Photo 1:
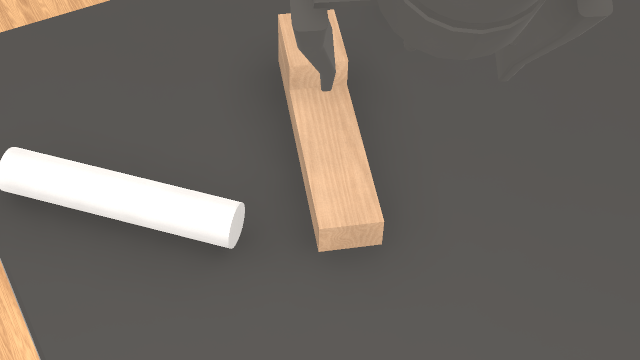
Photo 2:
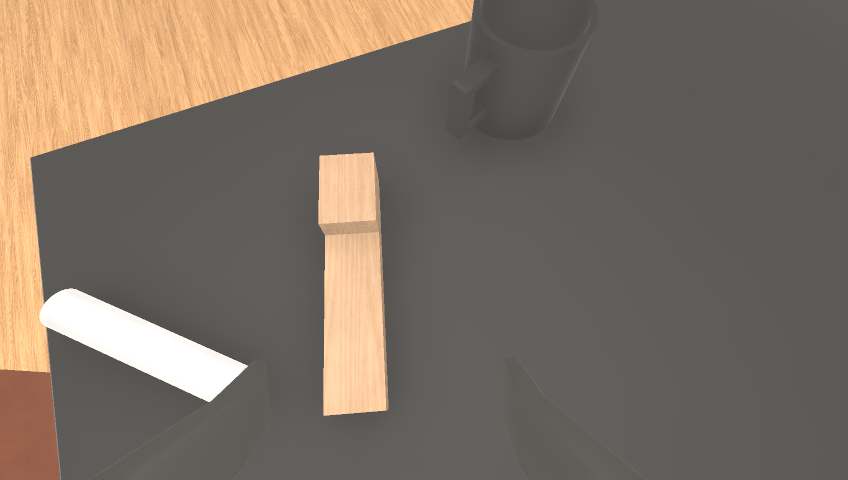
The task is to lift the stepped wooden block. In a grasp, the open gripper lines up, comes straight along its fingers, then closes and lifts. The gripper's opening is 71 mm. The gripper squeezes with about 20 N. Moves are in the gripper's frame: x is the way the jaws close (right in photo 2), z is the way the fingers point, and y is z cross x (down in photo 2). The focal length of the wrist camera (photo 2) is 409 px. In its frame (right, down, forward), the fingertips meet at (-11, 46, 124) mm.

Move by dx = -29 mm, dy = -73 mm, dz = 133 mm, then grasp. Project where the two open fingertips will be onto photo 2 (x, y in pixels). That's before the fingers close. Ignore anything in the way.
(292, 161) and (411, 161)

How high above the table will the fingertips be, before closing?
35 mm

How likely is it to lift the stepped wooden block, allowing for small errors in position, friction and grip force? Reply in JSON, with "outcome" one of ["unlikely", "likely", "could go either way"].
{"outcome": "likely"}
